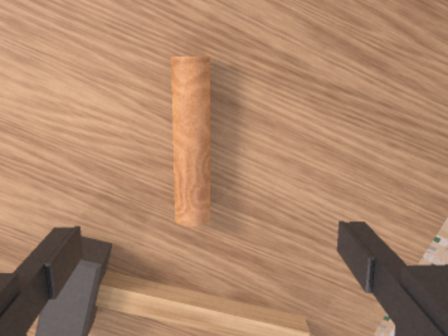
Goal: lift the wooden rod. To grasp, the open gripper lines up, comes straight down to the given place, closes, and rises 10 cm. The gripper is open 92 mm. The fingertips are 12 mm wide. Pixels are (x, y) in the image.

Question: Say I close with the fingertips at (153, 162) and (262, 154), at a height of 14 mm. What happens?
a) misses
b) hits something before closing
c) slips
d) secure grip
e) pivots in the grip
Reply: d
